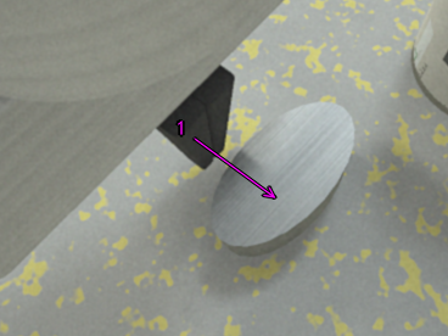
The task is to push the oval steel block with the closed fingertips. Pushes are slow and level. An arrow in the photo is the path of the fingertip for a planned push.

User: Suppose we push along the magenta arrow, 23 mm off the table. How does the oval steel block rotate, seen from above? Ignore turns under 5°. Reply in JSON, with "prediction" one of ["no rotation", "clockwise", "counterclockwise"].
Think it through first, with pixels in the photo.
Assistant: The push goes from [194, 138] to [274, 197].
In the photo, it goes mostly right.
The center of mass is at [285, 180]. Projected to the push's height, it's at [285, 173].
The push's line passes below the center of mass.
Pushing right, below the center of mass, turns it counterclockwise.
Answer: {"prediction": "counterclockwise"}
